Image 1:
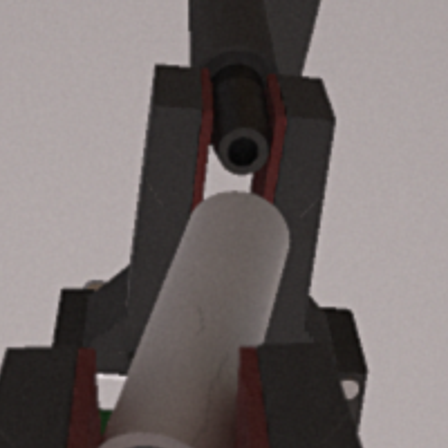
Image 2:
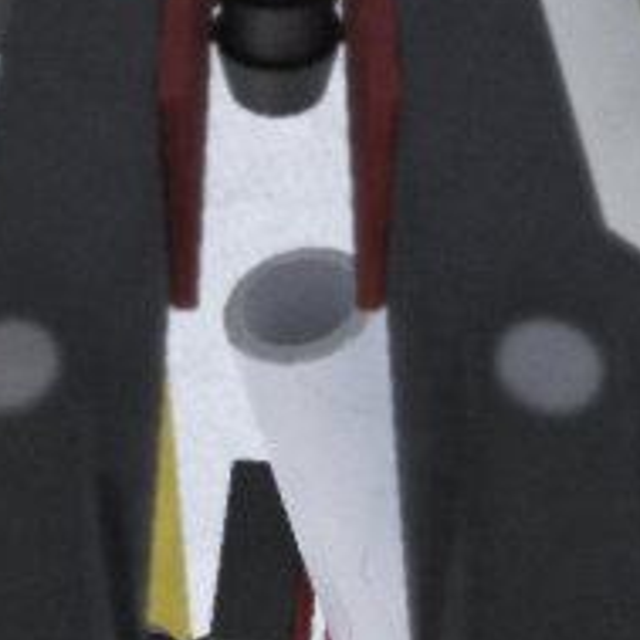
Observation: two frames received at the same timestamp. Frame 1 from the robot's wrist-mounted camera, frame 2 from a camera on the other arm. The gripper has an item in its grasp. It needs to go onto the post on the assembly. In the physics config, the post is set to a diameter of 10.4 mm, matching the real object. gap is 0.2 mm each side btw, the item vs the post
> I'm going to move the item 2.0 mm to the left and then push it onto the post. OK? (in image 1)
Not yet. That move goes the wrong way. Tilt the item's back end 14° to the right and 3° toward the viewer, pivoting on its leading end. Shift the item 2.0 mm to the right. Then slide it straight on.
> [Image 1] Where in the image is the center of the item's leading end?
[238, 235]
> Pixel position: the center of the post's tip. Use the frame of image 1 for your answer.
[242, 152]
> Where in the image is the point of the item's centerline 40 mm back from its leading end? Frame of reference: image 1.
[173, 430]
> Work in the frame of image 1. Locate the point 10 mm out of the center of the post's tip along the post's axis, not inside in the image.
[246, 181]
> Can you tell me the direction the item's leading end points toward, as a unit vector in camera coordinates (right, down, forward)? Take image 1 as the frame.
[0.24, -0.72, 0.65]
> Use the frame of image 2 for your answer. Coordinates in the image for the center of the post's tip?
[277, 83]
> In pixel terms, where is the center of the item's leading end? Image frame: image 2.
[299, 301]
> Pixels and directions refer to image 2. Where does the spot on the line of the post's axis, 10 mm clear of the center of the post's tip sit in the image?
[277, 171]
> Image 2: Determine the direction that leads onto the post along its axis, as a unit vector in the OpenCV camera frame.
[0.00, -0.80, -0.60]
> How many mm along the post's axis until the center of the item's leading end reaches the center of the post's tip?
26.4 mm
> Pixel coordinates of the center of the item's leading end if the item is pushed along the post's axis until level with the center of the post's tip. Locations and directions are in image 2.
[302, 85]
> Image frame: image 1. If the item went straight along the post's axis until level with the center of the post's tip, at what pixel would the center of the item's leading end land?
[230, 153]
